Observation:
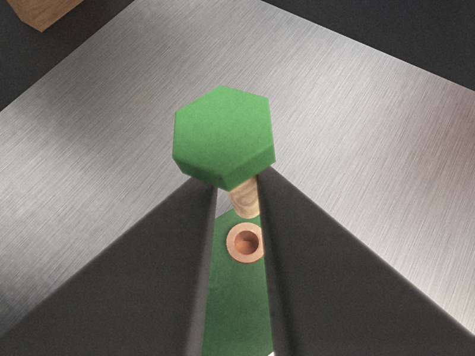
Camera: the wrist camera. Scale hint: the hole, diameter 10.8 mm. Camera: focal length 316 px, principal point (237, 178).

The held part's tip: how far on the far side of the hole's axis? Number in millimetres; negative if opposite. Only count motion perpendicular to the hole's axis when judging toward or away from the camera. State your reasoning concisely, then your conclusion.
Tip at (248, 204), hole at (246, 242)
Gap along the axis ≈ 31.8 mm
Pushed straight in, it lands at (246, 230)
Its miss has a component of 11.7 px away from the camera
Scale that way ≈ 2.24 px/mm
Offset = 11.7 / 2.24 = 5.2 mm
So: 5.2

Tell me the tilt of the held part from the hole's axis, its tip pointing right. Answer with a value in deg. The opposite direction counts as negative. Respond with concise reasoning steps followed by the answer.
Tip at (248, 204)
30 mm back along its center line: (232, 160)
If it were straight, that would be at (251, 164)
The difference has a component of 19.4 px left
At about 3.75 px/mm, that's 19.4 / 3.75 = 5.2 mm
Its back end leans asin(5.2 / 30) = 10° that way, so its tip points right
So: 10

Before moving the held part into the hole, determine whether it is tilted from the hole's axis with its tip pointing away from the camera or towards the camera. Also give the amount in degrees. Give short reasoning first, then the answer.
Tip at (248, 204)
30 mm back along its center line: (232, 160)
If it were straight, that would be at (251, 164)
The difference has a component of 3.7 px away from the camera
At about 3.32 px/mm, that's 3.7 / 3.32 = 1.1 mm
Its back end leans asin(1.1 / 30) = 2° that way, so its tip points towards the camera
So: towards, 2 degrees
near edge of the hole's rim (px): (245, 254)
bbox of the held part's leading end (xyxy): [233, 191, 263, 218]
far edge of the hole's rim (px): (247, 230)
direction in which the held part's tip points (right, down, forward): [0.17, 0.47, 0.87]
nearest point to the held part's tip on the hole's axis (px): (249, 219)
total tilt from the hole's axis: 10 degrees
